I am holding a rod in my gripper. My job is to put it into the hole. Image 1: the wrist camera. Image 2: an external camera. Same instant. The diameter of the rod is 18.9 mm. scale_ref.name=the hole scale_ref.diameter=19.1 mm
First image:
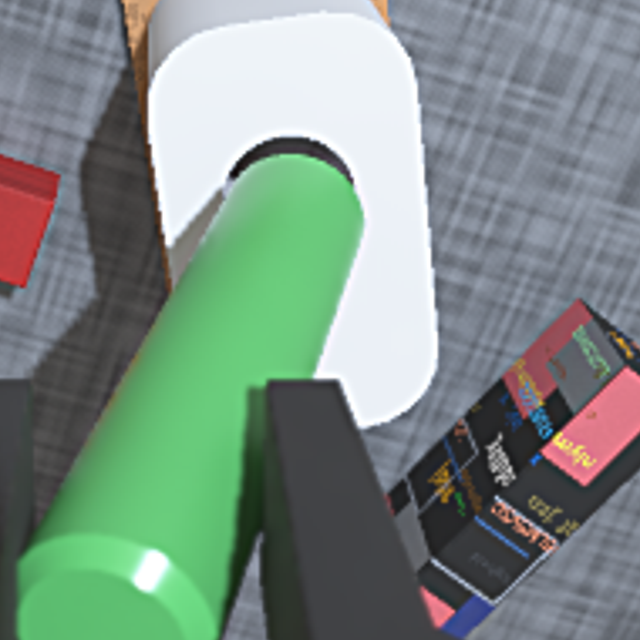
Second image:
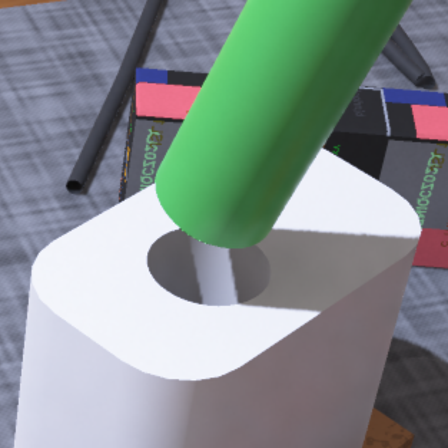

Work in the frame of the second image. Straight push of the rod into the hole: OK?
Not yet. Swing the rod's back end 15° to the left and 7° away from the viewer, pivoting on its leading end. Shift the rod 1.4 mm to the right and 1.5 mm away from the viewer. Then slide it straight in.
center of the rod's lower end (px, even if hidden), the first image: [296, 213]
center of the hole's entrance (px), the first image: [288, 199]
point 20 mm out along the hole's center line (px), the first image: [302, 249]
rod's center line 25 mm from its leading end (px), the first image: [258, 296]
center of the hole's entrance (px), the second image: [208, 265]
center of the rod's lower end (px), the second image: [209, 207]
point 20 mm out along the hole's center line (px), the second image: [228, 158]
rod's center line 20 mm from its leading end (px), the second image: [263, 114]
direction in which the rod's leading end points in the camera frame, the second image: [-0.30, 0.57, 0.77]
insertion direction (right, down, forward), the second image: [-0.07, 0.72, 0.69]
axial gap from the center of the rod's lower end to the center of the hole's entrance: 11.8 mm
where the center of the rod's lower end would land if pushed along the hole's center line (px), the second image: [198, 269]
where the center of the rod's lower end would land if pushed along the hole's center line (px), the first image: [289, 186]
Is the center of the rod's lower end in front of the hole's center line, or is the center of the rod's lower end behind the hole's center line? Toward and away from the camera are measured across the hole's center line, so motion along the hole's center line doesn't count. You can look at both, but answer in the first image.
in front
